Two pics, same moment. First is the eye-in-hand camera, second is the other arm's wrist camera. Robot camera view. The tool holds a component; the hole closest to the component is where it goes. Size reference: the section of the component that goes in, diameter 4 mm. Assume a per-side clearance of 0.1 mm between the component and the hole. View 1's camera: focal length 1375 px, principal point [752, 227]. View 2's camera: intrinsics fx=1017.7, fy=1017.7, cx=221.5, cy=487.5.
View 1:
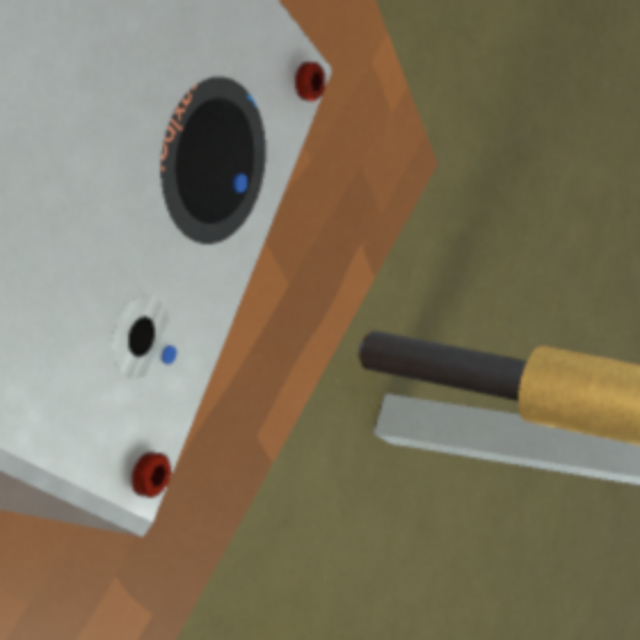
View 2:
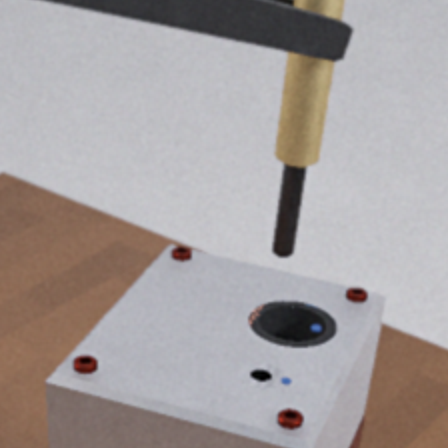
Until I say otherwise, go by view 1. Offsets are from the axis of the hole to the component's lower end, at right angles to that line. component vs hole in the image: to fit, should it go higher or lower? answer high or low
low

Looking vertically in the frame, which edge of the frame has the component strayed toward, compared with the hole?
The top edge

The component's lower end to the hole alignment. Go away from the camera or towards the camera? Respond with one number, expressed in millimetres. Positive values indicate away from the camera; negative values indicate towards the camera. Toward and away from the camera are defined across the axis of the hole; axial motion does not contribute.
-1.5

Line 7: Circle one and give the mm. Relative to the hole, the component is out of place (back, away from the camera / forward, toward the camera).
Back, away from the camera, 1.5 mm

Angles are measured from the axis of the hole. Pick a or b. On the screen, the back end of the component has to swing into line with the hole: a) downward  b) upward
b

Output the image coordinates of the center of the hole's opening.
[141, 336]

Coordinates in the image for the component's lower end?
[365, 348]

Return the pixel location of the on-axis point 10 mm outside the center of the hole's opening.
[227, 349]

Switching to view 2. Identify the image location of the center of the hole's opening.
[261, 375]

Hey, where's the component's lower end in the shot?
[282, 254]

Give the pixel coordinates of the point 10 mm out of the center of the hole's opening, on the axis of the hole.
[266, 329]

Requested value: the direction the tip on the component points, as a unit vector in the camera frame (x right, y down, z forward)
[-0.09, 0.73, 0.68]

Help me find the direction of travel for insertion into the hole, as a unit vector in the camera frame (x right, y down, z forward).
[-0.07, 0.76, 0.65]

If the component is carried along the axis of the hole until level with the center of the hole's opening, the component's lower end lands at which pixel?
[269, 369]

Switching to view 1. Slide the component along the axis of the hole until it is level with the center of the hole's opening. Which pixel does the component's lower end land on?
[154, 317]

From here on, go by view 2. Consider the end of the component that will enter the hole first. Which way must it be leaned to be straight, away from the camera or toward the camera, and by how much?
Toward the camera, 3°

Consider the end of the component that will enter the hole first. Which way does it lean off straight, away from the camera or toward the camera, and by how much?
Away from the camera, 3°

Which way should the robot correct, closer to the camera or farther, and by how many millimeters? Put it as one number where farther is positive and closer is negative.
-2.2 mm

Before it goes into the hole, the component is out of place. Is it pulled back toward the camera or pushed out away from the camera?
Pushed out
